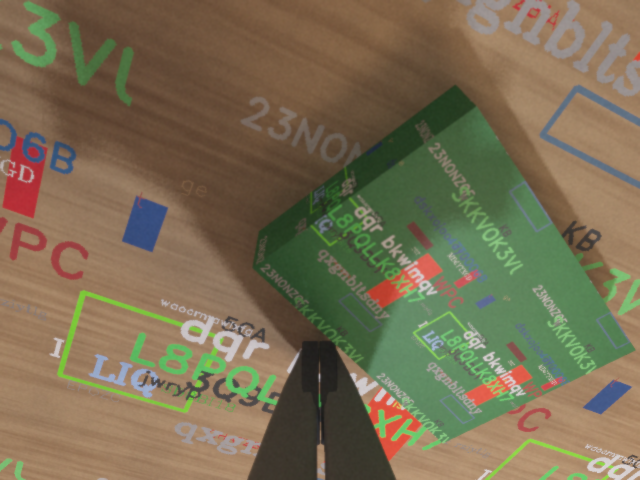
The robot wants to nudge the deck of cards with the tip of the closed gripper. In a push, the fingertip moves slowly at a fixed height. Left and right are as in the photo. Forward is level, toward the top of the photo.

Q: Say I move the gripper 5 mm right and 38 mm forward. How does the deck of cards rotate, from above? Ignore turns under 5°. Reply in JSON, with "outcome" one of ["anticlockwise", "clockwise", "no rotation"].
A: {"outcome": "clockwise"}
